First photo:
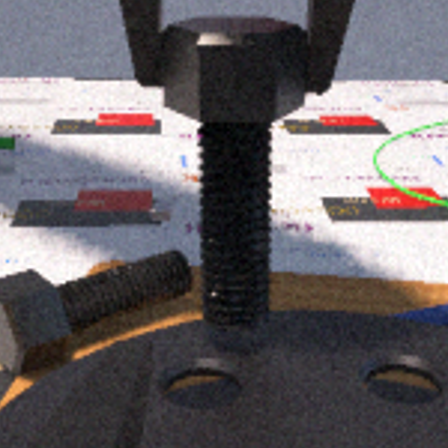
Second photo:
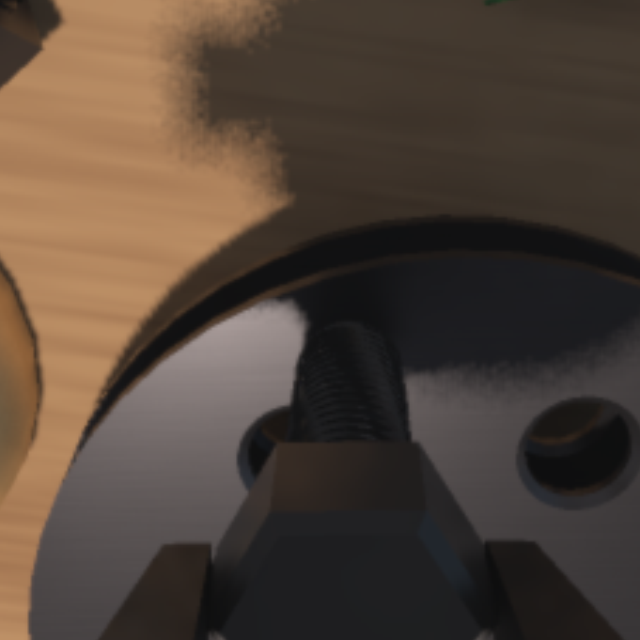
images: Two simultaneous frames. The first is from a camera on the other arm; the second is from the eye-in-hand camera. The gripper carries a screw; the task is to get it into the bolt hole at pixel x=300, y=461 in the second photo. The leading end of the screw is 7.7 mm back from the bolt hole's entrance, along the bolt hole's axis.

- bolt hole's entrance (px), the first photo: (203, 382)
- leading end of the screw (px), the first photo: (236, 316)
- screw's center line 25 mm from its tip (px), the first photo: (235, 236)
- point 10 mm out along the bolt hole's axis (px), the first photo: (203, 350)
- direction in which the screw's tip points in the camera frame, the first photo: [-0.01, 0.89, 0.46]
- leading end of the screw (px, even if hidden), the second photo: (348, 371)
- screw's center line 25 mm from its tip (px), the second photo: (349, 431)
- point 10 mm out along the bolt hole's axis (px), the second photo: (299, 486)
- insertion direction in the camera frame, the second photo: [0.02, -0.48, 0.88]
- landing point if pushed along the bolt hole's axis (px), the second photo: (347, 355)
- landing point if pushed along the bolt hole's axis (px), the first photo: (235, 339)

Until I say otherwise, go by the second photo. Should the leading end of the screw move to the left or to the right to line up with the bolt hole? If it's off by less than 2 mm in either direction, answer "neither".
left

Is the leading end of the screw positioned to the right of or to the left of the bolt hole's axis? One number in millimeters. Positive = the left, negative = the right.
-9

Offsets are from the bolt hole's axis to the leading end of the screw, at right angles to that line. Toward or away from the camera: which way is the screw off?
Toward the camera

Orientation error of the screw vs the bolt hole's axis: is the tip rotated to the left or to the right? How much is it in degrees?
right, 1°

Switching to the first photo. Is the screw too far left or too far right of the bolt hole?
right
